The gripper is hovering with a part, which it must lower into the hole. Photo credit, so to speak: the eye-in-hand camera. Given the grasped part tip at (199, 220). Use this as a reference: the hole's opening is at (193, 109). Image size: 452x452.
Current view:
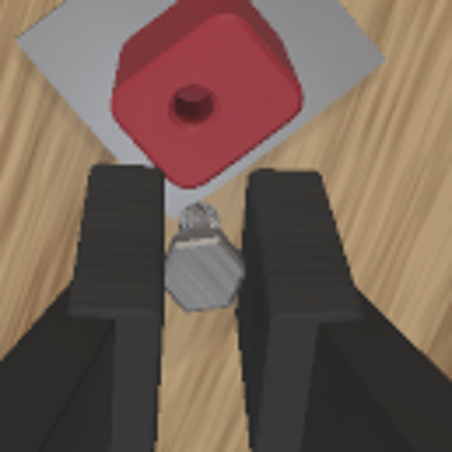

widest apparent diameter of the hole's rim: 40 px
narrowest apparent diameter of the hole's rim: 37 px
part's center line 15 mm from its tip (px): (201, 250)
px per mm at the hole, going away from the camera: 5.1
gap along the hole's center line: 4.5 cm
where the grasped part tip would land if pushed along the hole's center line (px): (193, 121)
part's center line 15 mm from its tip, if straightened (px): (202, 266)

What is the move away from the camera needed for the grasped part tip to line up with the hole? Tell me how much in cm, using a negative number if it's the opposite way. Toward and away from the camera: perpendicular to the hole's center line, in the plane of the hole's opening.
-0.2

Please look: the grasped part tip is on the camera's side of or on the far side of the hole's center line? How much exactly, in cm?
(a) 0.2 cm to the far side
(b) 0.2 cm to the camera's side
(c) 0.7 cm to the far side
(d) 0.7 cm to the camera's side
a

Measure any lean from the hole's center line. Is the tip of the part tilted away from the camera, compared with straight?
Yes

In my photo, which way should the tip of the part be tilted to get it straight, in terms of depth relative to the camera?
Toward the camera
